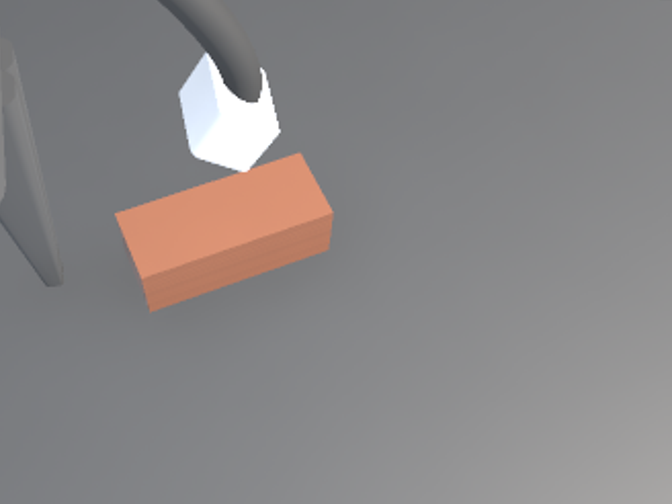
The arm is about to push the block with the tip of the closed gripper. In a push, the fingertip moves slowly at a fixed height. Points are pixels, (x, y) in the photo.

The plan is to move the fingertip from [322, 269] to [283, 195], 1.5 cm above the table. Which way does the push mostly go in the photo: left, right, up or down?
up

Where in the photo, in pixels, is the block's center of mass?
[225, 232]

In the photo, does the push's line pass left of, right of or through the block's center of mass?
Right of it

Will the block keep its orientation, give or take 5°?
No
